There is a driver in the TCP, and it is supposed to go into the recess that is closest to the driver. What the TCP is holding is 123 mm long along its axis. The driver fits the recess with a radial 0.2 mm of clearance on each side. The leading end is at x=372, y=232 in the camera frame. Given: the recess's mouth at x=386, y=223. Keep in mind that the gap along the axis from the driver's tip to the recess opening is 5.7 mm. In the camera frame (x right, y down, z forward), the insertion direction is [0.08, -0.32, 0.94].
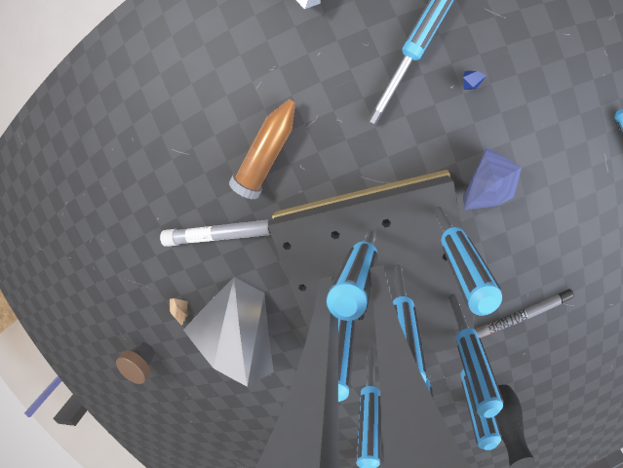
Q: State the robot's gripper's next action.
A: Swing the driver's tail end 3.7° to the right and 10.5° away from the viewer, pivoting on its leading end. Shift the driver 10.1 mm to the right and 3.7 mm toward the viewer. Then guide it straight in.
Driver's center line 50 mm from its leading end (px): x=365, y=251
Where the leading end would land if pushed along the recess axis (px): x=372, y=229
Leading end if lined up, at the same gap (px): x=386, y=226
